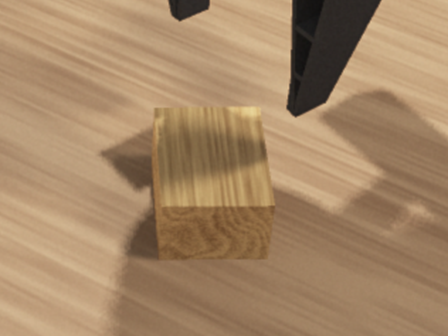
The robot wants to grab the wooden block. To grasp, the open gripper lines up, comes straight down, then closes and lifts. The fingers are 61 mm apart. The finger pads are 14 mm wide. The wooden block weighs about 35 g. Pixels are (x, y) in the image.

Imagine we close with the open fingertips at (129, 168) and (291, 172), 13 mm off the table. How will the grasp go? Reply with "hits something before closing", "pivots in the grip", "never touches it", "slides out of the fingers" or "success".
success
